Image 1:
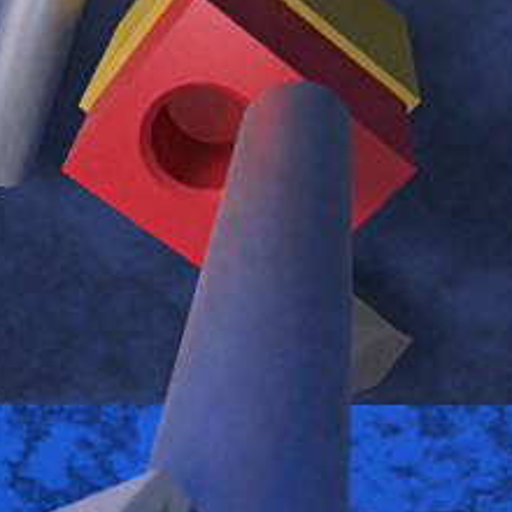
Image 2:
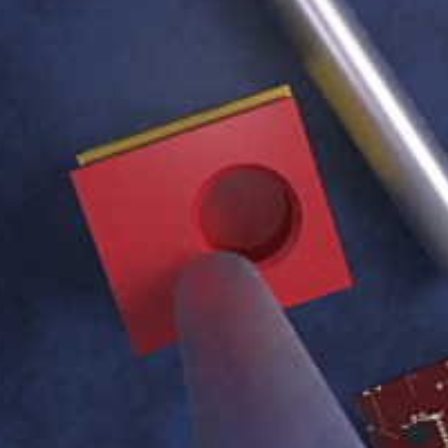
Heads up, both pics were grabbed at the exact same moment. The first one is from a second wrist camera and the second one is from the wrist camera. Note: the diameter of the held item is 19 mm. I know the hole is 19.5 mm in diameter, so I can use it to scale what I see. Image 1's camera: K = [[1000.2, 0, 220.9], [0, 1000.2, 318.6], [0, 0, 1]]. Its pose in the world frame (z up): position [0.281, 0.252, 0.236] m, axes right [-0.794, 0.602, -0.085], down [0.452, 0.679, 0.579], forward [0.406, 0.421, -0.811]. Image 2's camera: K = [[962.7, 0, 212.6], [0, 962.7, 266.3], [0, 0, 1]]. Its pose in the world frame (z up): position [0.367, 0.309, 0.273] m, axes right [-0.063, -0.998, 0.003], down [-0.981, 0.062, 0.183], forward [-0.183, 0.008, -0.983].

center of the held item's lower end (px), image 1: (296, 135)
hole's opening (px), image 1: (204, 145)
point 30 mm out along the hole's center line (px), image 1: (184, 233)
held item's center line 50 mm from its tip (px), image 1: (276, 282)
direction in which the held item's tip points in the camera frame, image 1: [0.12, -0.52, 0.84]
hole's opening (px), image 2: (246, 219)
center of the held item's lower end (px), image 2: (219, 296)
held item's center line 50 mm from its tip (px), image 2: (245, 369)
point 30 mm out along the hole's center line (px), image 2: (252, 242)
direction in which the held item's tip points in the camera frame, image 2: [-0.07, -0.19, 0.98]
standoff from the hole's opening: 3.2 mm
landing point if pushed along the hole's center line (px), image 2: (219, 293)
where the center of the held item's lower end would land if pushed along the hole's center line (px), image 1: (297, 127)
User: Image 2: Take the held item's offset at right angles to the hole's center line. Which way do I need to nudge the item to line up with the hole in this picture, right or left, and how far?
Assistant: Right, 5.5 mm
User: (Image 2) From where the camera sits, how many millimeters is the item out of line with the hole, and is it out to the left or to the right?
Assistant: 5.5 mm, to the left
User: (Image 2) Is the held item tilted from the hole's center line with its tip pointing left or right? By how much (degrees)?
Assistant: left, 4°
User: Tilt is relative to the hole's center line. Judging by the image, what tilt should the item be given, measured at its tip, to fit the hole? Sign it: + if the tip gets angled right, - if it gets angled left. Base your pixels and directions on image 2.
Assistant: 4°
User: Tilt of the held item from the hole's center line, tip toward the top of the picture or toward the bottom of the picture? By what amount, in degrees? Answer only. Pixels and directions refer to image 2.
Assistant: up, 1°
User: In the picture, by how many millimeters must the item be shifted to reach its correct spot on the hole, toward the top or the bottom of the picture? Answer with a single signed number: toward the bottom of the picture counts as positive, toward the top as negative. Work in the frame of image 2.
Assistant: -15.5 mm
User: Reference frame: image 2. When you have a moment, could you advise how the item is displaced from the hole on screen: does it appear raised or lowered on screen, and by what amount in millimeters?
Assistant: Lowered, 15.5 mm
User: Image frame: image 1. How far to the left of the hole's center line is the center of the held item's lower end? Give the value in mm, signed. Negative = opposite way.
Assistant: -15.4
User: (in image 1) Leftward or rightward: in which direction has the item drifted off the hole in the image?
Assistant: Rightward
